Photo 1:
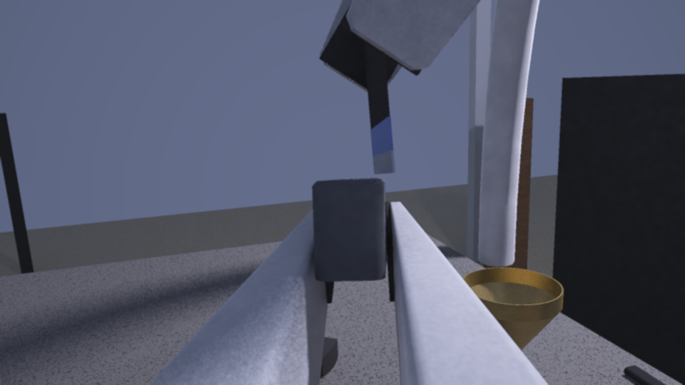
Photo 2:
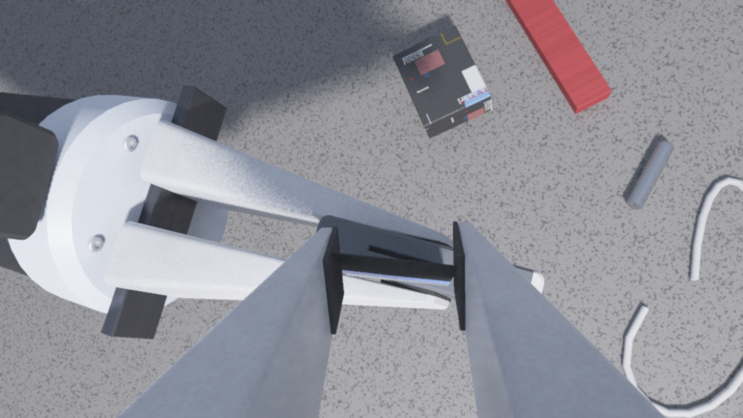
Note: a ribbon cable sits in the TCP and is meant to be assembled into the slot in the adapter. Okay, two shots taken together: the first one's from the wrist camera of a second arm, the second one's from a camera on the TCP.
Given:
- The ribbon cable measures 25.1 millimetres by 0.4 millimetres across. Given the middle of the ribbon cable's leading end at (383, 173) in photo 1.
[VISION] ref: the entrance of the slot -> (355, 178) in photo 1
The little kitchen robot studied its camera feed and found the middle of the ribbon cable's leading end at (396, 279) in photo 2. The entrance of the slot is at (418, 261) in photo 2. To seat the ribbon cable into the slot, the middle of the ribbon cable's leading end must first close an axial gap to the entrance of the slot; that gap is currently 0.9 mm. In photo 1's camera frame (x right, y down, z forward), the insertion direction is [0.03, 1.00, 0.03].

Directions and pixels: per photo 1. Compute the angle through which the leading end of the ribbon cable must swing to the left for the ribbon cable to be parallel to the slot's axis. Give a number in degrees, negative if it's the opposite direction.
+3
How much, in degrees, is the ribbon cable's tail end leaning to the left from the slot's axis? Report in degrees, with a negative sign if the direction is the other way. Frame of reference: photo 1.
+3
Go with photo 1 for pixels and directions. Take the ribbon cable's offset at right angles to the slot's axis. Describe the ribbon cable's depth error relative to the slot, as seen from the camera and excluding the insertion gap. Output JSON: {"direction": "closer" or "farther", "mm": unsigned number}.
{"direction": "closer", "mm": 4.3}
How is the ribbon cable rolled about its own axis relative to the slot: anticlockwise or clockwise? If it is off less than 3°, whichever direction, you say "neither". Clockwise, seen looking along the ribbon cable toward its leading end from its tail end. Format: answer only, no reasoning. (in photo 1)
Anticlockwise
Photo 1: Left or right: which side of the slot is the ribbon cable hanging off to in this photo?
right
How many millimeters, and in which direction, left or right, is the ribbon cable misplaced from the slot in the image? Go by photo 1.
5.7 mm, right
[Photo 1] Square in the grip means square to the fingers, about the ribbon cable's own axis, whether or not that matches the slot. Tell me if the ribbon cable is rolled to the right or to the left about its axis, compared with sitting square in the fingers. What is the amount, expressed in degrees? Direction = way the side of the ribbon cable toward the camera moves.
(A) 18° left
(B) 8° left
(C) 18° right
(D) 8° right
B
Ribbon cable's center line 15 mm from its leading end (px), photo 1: (377, 99)
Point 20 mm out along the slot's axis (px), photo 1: (352, 83)
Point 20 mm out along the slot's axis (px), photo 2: (419, 253)
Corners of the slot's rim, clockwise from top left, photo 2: (369, 245), (470, 272), (469, 278), (368, 250)
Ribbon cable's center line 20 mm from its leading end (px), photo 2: (394, 269)
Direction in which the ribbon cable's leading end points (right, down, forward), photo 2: [0.07, 0.23, 0.97]
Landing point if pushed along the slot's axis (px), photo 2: (396, 280)
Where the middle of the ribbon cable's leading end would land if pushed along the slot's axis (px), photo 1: (383, 178)
